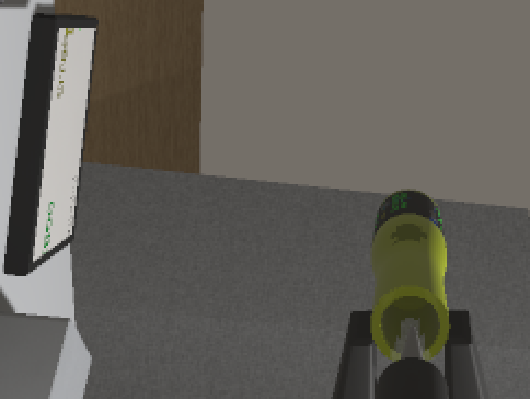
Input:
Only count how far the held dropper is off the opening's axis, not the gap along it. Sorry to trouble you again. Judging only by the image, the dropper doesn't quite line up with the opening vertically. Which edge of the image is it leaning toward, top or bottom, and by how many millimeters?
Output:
Top, 7.1 mm

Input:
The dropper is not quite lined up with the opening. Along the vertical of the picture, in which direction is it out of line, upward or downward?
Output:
Upward
